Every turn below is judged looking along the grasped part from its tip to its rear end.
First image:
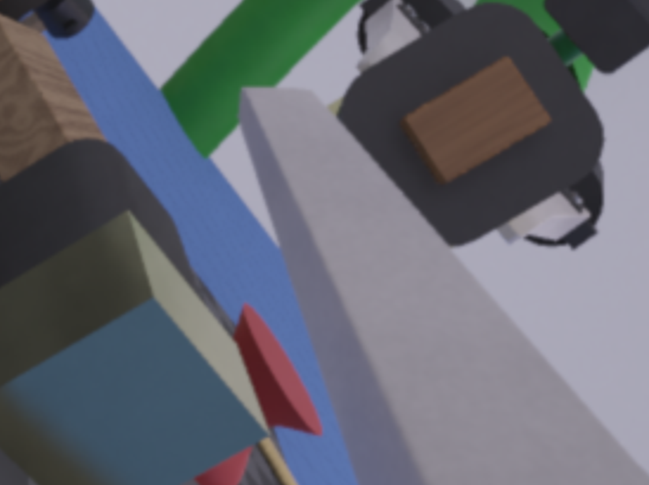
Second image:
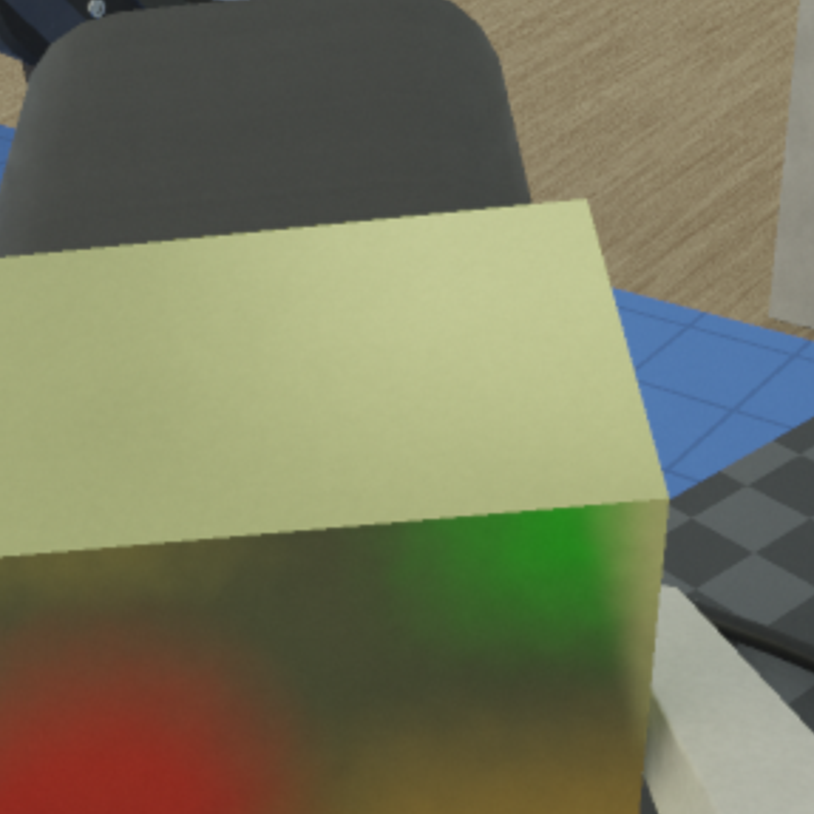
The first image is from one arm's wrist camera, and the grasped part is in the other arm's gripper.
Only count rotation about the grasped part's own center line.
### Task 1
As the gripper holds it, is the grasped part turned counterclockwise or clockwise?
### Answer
Clockwise
